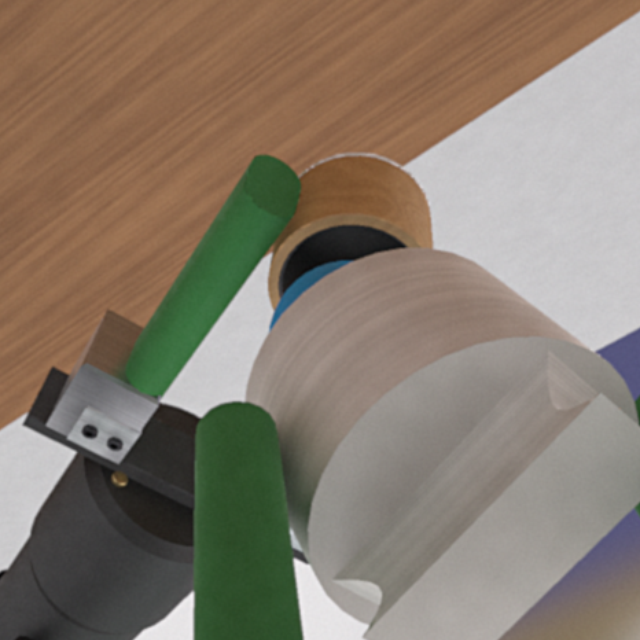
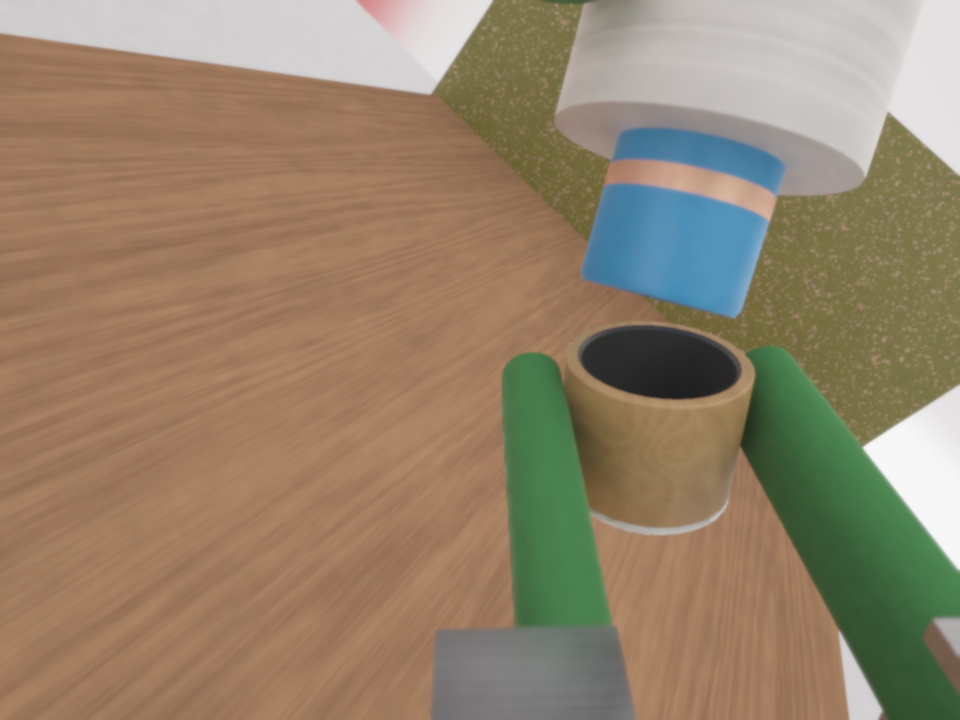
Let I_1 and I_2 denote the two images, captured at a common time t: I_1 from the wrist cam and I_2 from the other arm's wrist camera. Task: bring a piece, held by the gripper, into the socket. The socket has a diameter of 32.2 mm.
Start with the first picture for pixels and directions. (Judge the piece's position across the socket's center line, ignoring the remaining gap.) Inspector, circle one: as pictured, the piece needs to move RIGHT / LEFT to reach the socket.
Right
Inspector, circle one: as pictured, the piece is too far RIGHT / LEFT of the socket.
Left
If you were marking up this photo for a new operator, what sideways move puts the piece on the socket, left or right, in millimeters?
Right, 2.9 mm
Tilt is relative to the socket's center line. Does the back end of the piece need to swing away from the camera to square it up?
Yes
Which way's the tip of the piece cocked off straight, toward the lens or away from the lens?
Away
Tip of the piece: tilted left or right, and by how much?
Left by 23°
